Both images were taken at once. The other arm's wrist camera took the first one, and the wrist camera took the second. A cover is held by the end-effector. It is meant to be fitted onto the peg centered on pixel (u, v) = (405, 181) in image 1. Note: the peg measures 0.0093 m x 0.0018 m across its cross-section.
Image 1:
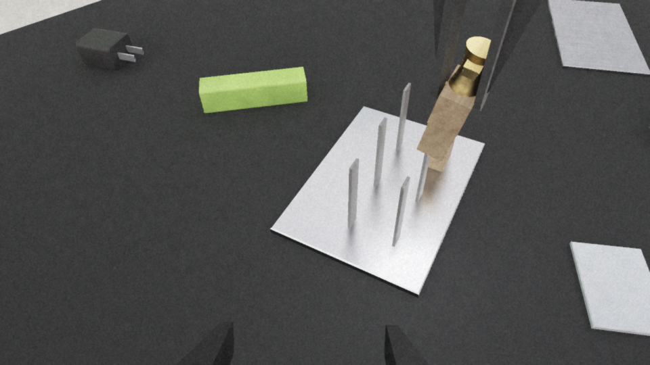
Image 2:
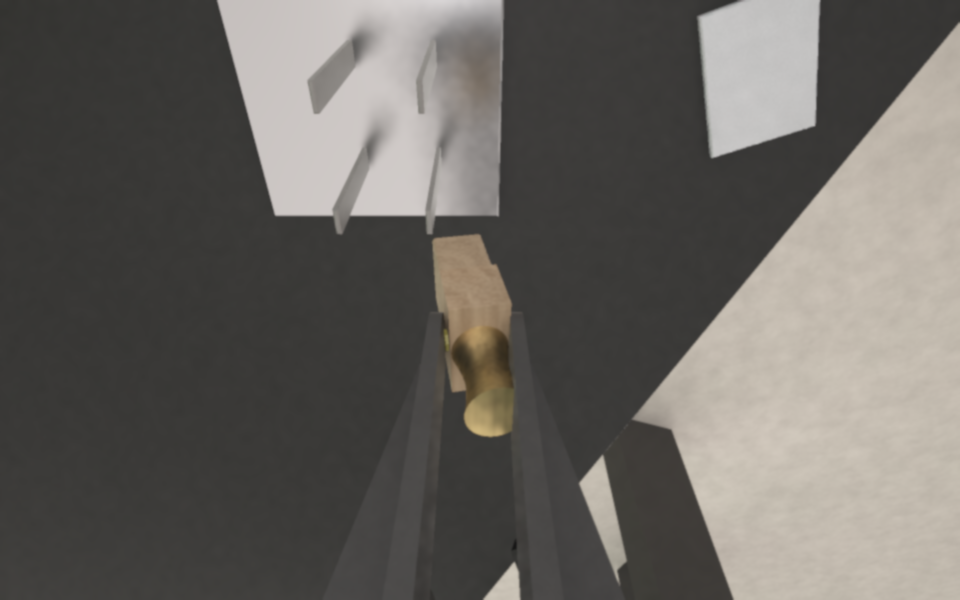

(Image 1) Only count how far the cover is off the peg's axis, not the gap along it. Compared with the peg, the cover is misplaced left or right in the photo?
Right
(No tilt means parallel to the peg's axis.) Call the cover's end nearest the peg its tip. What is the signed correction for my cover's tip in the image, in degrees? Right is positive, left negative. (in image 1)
10°
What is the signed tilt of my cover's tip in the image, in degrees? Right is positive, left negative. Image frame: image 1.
-10°
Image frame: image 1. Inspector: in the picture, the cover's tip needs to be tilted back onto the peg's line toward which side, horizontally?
Right
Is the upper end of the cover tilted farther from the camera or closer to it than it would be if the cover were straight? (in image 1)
closer
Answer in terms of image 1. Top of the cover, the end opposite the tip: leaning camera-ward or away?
Camera-ward
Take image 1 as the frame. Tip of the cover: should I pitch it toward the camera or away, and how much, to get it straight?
Toward, 2°
